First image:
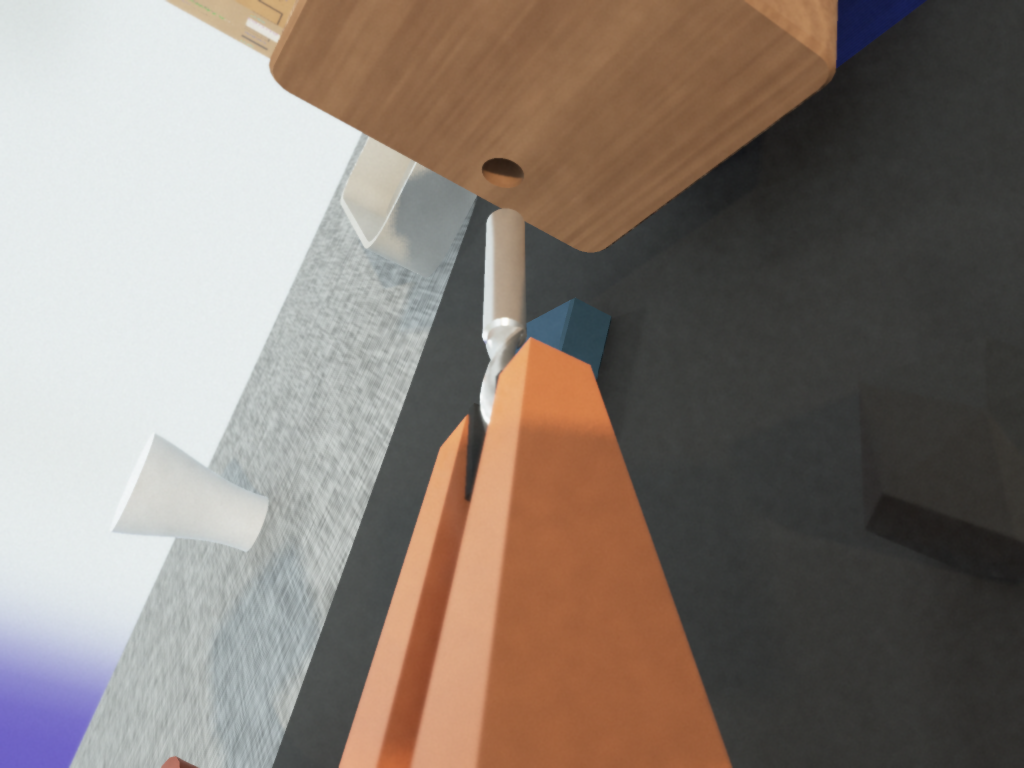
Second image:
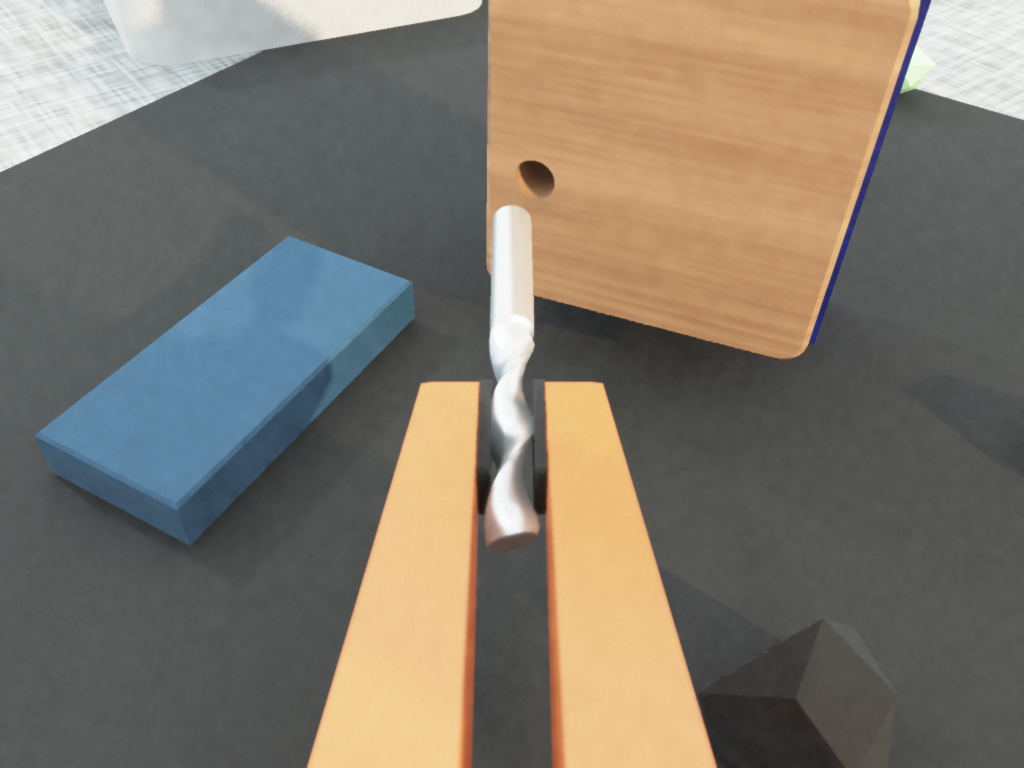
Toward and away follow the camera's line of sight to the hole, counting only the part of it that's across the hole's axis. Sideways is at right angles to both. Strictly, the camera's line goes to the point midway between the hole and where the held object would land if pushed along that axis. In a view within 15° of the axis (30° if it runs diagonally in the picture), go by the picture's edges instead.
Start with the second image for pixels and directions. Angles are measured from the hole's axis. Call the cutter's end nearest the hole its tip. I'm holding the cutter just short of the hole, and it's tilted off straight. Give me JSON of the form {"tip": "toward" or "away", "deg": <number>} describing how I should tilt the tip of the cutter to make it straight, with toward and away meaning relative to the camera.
{"tip": "toward", "deg": 11}
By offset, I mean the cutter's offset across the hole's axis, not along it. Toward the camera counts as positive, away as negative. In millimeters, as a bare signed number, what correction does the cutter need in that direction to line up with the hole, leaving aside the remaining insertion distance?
2.7
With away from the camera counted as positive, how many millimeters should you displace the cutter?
-2.7 mm
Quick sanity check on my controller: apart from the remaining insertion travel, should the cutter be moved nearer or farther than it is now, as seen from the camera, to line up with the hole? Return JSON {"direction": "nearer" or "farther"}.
{"direction": "nearer"}
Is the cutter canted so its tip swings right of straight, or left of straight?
Left
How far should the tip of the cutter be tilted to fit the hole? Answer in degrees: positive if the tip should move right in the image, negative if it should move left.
+18°
